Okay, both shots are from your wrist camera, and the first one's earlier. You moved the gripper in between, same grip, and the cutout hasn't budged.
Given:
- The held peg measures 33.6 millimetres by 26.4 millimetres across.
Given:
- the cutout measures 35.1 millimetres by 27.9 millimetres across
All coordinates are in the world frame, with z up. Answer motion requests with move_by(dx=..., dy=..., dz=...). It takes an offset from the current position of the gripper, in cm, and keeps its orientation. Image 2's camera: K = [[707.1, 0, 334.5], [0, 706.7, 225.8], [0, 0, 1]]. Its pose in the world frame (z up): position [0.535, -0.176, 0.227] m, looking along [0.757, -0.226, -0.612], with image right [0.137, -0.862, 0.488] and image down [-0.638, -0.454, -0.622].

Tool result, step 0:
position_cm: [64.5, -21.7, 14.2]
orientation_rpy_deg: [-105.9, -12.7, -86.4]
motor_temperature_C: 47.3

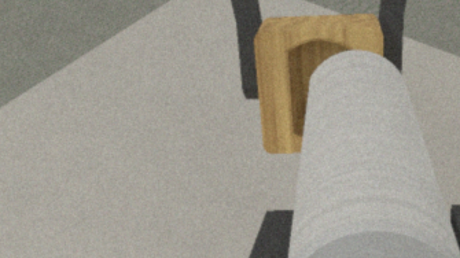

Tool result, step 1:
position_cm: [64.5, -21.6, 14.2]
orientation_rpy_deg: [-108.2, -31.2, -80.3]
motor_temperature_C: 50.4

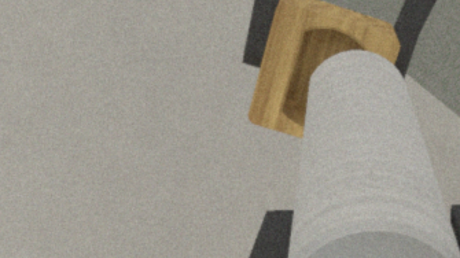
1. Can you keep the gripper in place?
move_by(dx=0.0, dy=0.0, dz=0.0)
